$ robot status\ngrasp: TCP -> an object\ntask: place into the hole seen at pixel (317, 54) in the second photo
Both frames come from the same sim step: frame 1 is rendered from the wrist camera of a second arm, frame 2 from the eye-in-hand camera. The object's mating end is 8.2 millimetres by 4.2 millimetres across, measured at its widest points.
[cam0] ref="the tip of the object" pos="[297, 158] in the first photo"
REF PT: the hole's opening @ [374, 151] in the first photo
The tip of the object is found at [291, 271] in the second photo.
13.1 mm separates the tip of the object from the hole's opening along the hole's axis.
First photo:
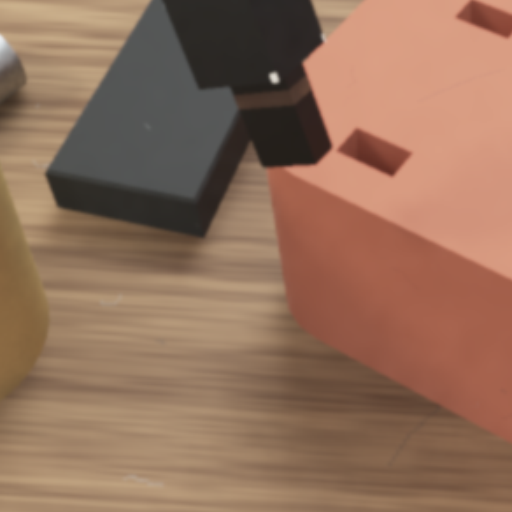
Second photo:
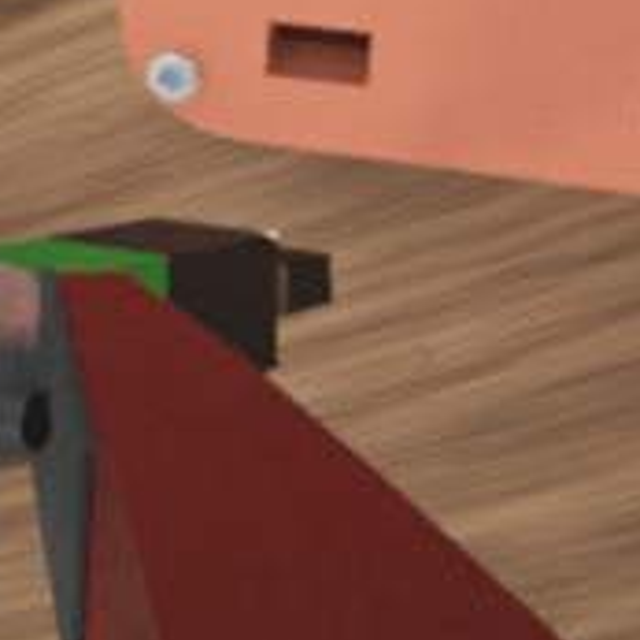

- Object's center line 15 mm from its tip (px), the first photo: [254, 44]
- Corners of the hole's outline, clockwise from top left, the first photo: [356, 127], [413, 152], [392, 177], [335, 151]
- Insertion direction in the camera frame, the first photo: [0.02, 0.63, 0.78]
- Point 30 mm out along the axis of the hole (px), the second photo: [289, 165]
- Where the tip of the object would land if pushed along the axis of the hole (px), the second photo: [303, 216]
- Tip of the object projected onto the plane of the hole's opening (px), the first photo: [306, 227]
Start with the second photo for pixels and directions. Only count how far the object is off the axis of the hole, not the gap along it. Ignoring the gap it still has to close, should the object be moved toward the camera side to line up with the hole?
Yes
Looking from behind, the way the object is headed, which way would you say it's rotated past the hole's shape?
Counterclockwise.
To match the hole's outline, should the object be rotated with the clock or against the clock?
with
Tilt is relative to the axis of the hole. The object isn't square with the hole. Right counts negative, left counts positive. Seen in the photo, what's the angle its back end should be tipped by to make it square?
-27°
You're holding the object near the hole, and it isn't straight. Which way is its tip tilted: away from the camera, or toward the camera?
away
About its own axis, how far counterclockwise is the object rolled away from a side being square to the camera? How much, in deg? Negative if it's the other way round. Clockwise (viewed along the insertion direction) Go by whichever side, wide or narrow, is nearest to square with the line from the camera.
-19
